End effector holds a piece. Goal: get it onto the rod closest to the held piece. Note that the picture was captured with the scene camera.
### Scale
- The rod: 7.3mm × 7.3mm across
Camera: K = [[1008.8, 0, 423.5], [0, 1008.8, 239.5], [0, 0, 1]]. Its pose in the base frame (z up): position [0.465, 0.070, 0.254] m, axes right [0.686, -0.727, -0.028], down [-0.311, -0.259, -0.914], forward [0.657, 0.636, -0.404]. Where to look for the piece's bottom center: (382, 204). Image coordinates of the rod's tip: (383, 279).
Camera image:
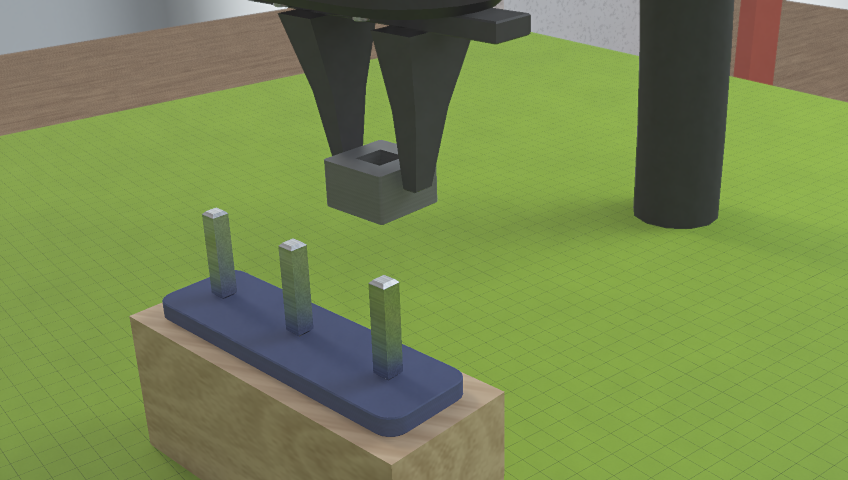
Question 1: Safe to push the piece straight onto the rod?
Yes. It's lined up and straight, so push it straight on.

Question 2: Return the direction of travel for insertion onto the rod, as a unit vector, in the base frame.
[0.00, 0.00, -1.00]

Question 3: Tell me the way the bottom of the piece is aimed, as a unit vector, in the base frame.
[0.00, 0.00, -1.00]

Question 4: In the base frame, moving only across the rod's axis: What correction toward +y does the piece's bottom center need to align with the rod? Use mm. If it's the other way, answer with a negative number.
0.1

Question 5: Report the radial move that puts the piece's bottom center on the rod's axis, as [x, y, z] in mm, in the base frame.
[-1.0, 0.1, 0.0]

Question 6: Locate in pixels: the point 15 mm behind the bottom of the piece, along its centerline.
(380, 159)

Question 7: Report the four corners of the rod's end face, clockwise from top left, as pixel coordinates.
(373, 279), (383, 274), (394, 279), (383, 283)

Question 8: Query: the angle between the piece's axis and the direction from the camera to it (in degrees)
68°

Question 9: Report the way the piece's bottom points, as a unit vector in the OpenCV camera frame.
[0.03, 0.91, 0.40]

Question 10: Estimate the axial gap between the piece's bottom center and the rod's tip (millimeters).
26.6 mm

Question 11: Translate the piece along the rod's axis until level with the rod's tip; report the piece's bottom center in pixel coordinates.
(386, 278)

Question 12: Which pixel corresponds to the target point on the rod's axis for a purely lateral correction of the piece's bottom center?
(380, 204)
